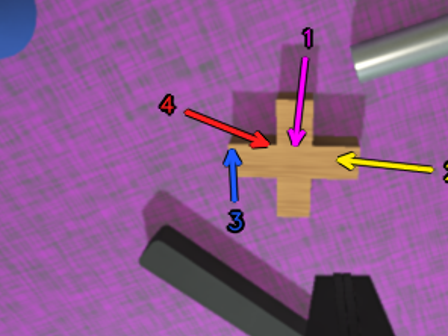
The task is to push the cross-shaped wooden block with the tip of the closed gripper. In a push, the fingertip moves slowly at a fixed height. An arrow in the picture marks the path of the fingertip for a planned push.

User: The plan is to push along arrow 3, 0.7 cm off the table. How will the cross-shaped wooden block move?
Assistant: It slides, and turns clockwise by about 25° (seen from above).
